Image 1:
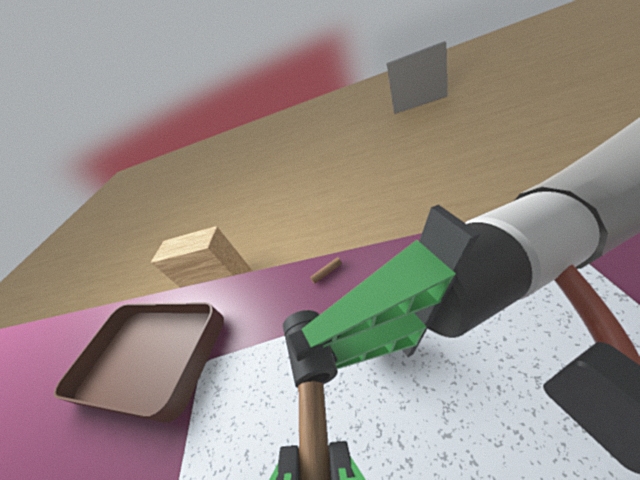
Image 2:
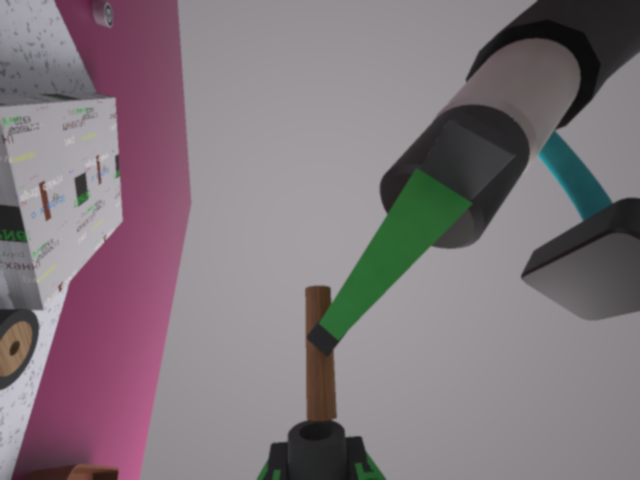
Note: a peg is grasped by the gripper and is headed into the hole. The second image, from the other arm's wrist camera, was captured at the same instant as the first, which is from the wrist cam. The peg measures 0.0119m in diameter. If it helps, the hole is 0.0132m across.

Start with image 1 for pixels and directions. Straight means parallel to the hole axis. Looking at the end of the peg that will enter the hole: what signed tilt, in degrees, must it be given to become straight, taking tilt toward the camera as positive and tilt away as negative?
3°

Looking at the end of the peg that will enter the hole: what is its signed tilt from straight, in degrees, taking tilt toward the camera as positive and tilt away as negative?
-3°

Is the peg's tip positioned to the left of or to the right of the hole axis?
left

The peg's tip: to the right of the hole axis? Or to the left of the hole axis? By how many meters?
0.003 m left

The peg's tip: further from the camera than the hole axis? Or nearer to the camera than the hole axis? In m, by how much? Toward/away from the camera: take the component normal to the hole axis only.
0.003 m nearer

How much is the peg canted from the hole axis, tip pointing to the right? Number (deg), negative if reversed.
12

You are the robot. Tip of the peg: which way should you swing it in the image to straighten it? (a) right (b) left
b
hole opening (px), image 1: (317, 379)
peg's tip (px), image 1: (311, 386)
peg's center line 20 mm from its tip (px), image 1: (313, 439)
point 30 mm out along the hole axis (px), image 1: (337, 456)
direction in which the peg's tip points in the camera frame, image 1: [-0.07, -0.67, 0.74]
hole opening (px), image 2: (316, 431)
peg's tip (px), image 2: (321, 417)
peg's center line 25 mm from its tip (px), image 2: (319, 348)
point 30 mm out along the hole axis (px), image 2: (312, 346)
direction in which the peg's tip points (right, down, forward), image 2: [0.03, 0.92, -0.40]
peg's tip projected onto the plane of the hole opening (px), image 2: (322, 426)
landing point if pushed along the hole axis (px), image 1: (309, 380)
